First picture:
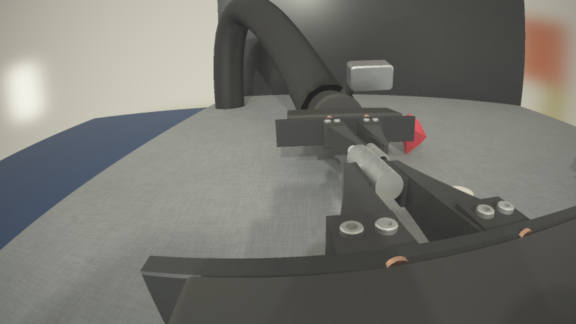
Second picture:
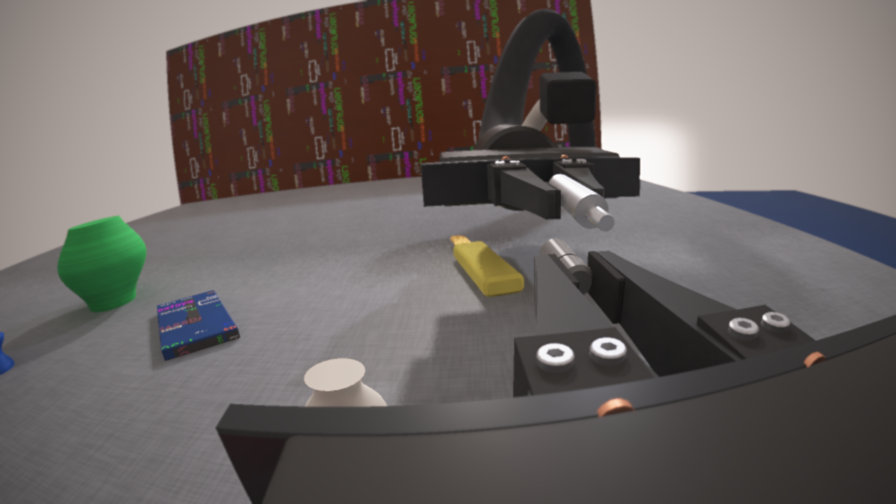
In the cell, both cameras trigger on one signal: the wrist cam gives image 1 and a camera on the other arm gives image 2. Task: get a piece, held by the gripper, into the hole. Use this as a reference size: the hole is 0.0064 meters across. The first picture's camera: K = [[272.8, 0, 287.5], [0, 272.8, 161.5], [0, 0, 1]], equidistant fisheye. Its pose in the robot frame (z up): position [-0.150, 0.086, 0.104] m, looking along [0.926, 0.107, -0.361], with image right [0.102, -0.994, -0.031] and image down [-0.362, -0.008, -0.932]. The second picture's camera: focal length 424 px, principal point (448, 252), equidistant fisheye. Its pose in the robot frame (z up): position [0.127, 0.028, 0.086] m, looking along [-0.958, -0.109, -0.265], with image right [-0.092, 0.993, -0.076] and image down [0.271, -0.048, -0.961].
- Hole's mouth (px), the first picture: (382, 161)
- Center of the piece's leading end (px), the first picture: (352, 150)
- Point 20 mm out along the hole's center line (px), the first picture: (395, 173)
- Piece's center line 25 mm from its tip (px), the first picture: (365, 163)
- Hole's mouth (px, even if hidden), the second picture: (554, 252)
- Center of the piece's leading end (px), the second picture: (606, 223)
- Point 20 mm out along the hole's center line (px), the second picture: (539, 235)
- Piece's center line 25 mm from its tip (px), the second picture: (582, 204)
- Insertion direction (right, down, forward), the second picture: [0.03, 0.31, -0.95]
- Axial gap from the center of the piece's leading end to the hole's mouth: 0.0025 m
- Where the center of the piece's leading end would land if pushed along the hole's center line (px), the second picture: (609, 225)
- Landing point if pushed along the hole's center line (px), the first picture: (351, 149)
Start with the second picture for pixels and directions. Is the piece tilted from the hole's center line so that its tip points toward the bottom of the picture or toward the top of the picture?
Down
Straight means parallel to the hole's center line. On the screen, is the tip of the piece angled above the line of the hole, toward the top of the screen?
No
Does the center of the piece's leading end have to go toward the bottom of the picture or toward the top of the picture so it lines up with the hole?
Down
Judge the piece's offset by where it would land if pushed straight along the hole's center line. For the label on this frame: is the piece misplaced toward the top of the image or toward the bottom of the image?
Top
